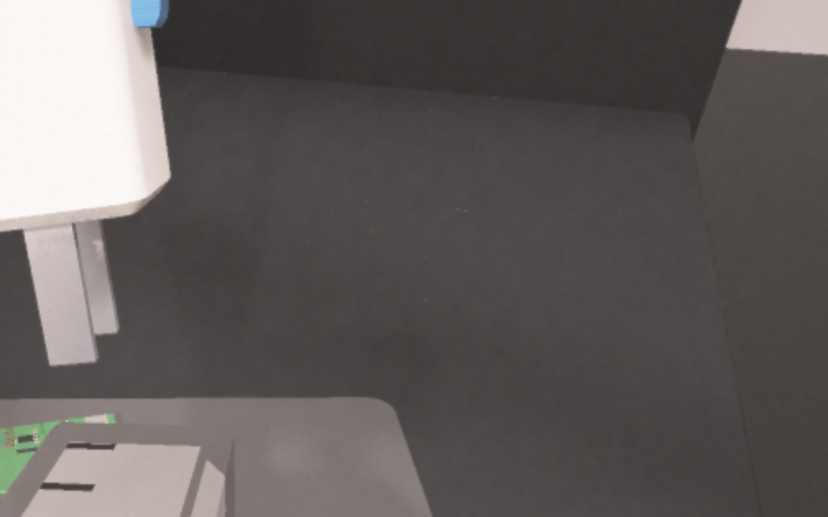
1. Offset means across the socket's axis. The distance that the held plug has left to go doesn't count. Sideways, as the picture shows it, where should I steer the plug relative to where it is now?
Further left
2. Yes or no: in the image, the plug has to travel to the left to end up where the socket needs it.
Yes
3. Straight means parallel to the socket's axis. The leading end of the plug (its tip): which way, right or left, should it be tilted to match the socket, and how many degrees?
Left, 6°
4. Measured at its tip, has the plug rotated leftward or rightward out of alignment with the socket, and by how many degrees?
Rightward, 6°
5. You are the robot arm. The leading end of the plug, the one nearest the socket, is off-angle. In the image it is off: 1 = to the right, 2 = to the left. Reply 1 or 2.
1
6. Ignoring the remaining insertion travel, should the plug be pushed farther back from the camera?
No.
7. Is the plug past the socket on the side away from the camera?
Yes
